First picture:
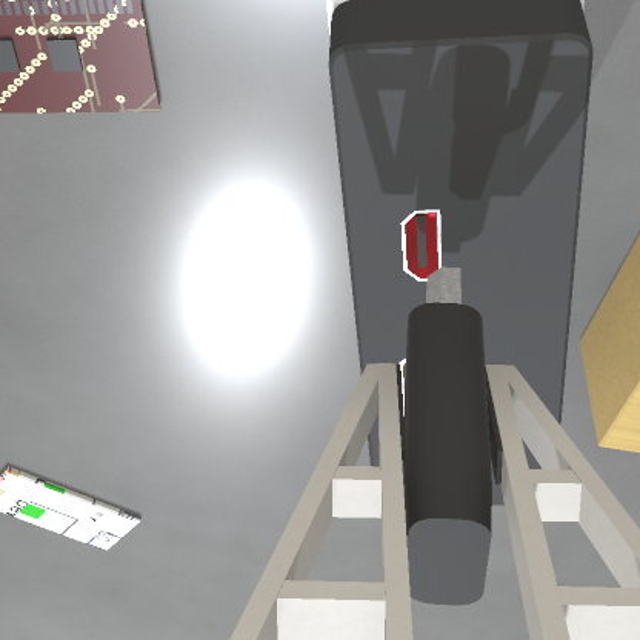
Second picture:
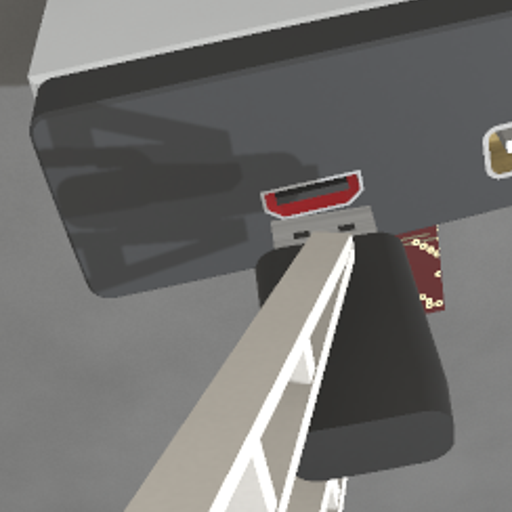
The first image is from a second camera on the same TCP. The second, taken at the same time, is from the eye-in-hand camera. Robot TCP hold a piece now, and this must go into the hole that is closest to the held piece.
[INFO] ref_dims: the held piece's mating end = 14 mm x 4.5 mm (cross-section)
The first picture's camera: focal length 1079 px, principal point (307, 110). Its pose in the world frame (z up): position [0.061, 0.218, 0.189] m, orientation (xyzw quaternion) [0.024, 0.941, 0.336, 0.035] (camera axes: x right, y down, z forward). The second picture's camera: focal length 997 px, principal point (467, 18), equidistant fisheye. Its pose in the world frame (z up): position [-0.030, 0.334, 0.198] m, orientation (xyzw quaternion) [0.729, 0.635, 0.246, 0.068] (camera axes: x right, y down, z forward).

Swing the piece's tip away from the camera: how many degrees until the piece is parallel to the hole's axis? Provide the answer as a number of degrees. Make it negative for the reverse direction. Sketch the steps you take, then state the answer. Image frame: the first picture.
Tip at (441, 300)
30 mm back along its center line: (445, 484)
If it were straight, that would be at (452, 488)
The difference has a component of 4.0 px nearer to the camera
At about 4.53 px/mm, that's 4.0 / 4.53 = 0.9 mm
Its rear end leans asin(0.9 / 30) = 2° that way, so its tip points further from the camera
Final answer: -2
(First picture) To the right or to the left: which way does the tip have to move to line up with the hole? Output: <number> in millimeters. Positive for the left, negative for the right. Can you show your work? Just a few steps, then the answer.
Tip at (441, 300), hole at (421, 246)
Gap along the axis ≈ 10.6 mm
Pushed straight in, it lands at (438, 246)
Its miss has a component of 16.6 px to the right
Scale that way ≈ 6.63 px/mm
Offset = 16.6 / 6.63 = 2.5 mm
Final answer: 2.5
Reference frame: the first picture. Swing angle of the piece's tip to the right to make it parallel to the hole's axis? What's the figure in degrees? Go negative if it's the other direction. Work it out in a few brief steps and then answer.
Tip at (441, 300)
30 mm back along its center line: (445, 484)
If it were straight, that would be at (452, 488)
The difference has a component of 7.4 px to the left
At about 8.23 px/mm, that's 7.4 / 8.23 = 0.9 mm
Its rear end leans asin(0.9 / 30) = 2° that way, so its tip points to the right
Final answer: -2
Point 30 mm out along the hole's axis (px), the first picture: (429, 414)
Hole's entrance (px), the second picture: (313, 196)
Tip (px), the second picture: (321, 224)
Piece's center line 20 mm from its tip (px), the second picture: (343, 322)
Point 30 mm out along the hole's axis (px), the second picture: (348, 329)
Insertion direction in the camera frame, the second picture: [-0.27, -0.41, 0.87]
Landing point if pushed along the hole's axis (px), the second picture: (311, 183)
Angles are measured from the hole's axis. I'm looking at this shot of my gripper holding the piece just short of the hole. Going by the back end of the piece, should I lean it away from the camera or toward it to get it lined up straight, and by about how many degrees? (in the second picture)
Toward the camera, 2°
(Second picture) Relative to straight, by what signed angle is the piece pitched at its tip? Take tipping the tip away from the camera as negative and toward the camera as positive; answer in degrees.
+2°
